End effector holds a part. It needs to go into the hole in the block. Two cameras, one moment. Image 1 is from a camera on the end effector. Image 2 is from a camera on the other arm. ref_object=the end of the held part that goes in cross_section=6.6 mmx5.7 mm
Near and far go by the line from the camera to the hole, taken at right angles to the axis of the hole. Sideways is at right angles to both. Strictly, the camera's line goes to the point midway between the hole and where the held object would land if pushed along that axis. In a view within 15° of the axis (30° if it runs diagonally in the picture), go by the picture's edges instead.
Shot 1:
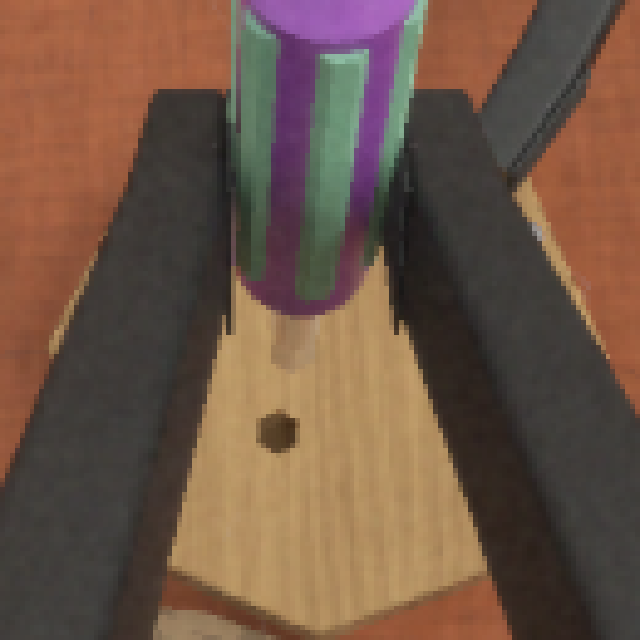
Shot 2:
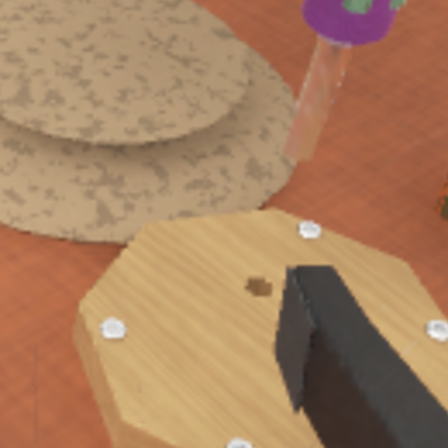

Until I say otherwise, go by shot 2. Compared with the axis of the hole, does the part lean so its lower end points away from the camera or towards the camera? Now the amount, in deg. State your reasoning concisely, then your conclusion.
If it were straight, the part would be seen about 55° from end-on
It's seen about 50° from end-on
Its top leans 55 - 50 = 5° towards the camera, so its lower end points away from the camera
Answer: away, 5°
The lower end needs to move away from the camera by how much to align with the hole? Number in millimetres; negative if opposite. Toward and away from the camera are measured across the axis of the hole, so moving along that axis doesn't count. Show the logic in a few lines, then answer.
Shot 2: lower end at (297, 152), hole at (259, 286)
Shot 1: lower end at (291, 351), hole at (277, 432)
Let g be the gap along the axis, d the offset away from shot 2's camera, and s the offset to the right in shot 2
s ≈ -0.5 mm
In shot 2 it looks 28.1 mm out along the axis: 0.75 g + 0.66 d = 28.1
In shot 1 it looks 2.9 mm across the axis (right is positive): -0.89 d - 0.45 s = 2.9
Solving: g = 40.1 mm, d = -3.0 mm
Answer: 3.0
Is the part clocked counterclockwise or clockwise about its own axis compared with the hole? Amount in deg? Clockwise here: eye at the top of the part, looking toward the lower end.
Hard to tell from this view: somewhere between 18° clockwise and 10° counterclockwise. I'd look again from closer, or from another side.
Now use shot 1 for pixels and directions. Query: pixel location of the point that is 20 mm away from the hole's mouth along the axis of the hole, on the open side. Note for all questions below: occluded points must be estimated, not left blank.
(274, 398)
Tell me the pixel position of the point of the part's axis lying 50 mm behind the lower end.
(308, 192)
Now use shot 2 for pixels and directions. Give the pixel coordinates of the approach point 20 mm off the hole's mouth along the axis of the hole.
(279, 220)
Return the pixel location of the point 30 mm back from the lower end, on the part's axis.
(341, 30)
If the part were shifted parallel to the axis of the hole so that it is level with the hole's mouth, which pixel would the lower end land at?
(254, 294)
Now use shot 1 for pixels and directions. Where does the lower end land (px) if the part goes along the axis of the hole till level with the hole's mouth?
(295, 424)
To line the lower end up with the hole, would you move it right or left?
left
